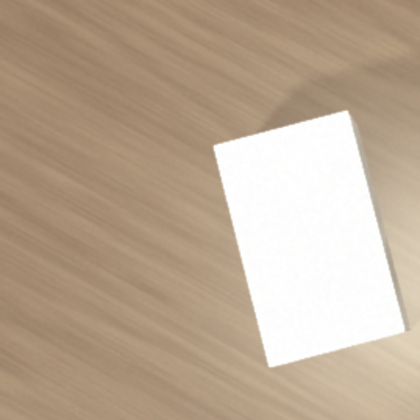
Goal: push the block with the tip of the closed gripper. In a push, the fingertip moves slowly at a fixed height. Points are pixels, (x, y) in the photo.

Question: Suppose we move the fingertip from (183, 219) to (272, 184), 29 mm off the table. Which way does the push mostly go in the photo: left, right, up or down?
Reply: right

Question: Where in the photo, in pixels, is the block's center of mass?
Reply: (315, 240)

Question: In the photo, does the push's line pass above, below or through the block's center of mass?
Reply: Above it

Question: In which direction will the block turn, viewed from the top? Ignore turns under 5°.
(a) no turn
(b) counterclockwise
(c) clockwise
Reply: c
